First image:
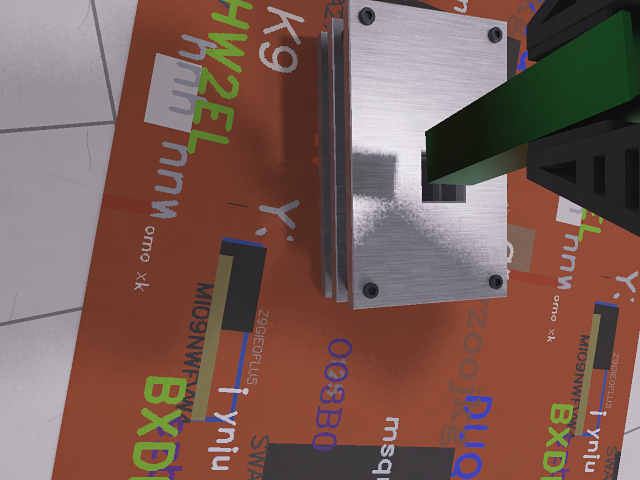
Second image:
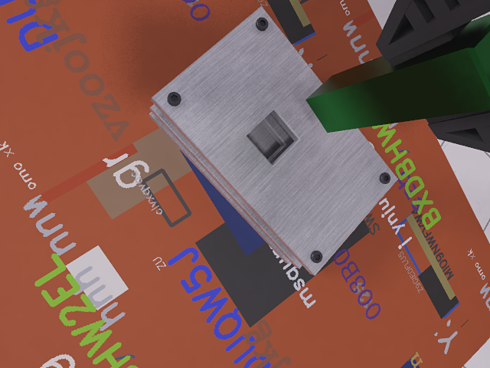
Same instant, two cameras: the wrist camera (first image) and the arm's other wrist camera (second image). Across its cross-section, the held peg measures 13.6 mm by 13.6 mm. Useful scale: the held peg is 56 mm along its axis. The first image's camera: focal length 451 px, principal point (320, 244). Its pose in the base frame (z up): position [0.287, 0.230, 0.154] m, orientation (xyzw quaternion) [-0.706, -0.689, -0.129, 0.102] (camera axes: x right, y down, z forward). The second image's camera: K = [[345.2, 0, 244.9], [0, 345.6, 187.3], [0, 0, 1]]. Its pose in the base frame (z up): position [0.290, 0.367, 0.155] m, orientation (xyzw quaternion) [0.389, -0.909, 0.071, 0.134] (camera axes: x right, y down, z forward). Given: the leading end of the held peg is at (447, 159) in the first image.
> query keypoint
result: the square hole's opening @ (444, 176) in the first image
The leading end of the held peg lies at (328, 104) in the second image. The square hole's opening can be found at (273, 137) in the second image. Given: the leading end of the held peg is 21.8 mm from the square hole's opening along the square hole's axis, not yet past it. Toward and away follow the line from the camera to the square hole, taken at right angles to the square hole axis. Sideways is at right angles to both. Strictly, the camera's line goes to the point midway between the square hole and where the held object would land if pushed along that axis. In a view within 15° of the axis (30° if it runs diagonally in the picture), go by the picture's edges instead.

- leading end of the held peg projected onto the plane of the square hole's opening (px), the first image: (406, 169)
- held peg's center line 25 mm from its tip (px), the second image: (383, 89)
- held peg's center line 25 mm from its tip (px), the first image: (515, 127)
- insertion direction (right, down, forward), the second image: [-0.30, 0.02, 0.95]
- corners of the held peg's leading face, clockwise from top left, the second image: (306, 100), (330, 78), (348, 108), (326, 130)
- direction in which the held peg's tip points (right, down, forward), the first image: [-0.31, 0.09, 0.95]

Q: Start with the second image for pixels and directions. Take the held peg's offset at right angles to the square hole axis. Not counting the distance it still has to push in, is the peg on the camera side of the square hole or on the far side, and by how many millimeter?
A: On the far side, 13.6 mm.

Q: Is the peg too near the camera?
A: No

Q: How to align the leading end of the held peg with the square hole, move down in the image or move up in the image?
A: down

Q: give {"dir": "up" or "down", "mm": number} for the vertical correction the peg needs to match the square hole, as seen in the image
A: {"dir": "down", "mm": 2.6}
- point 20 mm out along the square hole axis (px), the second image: (296, 127)
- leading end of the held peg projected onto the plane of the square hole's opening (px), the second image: (299, 118)
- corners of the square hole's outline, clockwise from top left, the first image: (422, 151), (464, 152), (464, 200), (423, 200)
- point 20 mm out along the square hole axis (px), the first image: (485, 168)
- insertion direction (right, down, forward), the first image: [-0.32, -0.03, 0.95]

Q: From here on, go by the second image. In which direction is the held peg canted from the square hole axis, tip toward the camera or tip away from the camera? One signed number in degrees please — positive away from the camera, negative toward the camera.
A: -3

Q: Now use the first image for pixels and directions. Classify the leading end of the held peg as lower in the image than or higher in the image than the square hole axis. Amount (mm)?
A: 4.5 mm higher

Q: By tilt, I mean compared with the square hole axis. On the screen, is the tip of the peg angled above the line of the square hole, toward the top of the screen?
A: No
